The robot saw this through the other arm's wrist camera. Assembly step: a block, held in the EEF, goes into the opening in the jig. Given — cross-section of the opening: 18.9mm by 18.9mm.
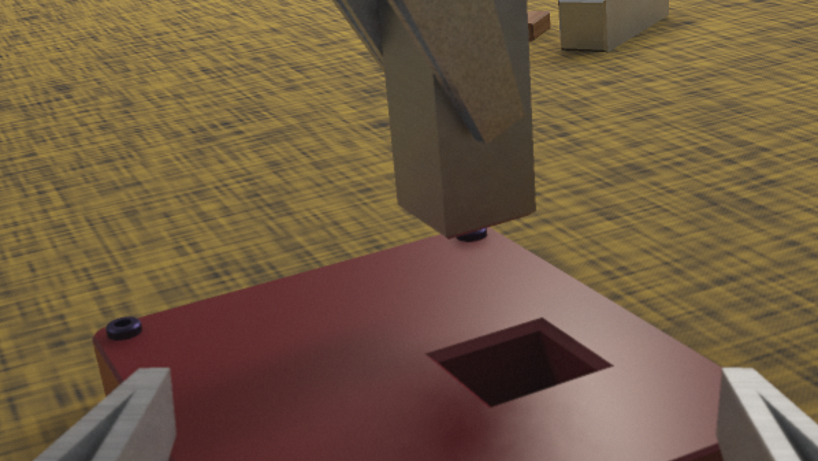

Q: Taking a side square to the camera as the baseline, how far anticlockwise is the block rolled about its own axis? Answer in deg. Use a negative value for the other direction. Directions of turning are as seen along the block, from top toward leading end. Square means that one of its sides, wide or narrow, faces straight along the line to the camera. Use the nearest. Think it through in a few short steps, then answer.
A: Across its leading end, its midline runs from (426, 224) to (504, 201)
Square to the camera, that would run from (421, 216) to (511, 209)
So it's rolled about 28° anticlockwise
So: 28
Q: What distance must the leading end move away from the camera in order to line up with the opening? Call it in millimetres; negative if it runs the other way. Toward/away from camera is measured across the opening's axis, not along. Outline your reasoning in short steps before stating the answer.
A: Leading end at (466, 212), opening at (517, 359)
Gap along the axis ≈ 17.4 mm
Pushed straight in, it lands at (475, 307)
Its miss has a component of 55.3 px further from the camera
Scale that way ≈ 2.68 px/mm
Offset = 55.3 / 2.68 = 20.6 mm
So: -20.6
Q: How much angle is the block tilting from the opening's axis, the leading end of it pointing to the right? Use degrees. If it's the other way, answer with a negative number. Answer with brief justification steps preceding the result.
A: Leading end at (466, 212)
10 mm back along its center line: (462, 155)
If it were straight, that would be at (460, 154)
The difference has a component of 1.4 px to the right
At about 6.2 px/mm, that's 1.4 / 6.2 = 0.2 mm
Its top leans asin(0.2 / 10) = 1° that way, so its leading end points to the left
So: -1
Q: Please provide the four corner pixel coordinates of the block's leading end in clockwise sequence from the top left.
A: (405, 209), (482, 188), (528, 215), (448, 239)
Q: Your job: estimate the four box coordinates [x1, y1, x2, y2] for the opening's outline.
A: [436, 322, 601, 401]
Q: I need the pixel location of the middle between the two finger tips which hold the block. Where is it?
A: (466, 113)
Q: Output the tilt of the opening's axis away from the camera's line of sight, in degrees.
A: 63°
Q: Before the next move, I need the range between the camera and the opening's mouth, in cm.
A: 20.6 cm
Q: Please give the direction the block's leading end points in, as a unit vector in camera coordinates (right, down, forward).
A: [0.07, 0.87, 0.48]
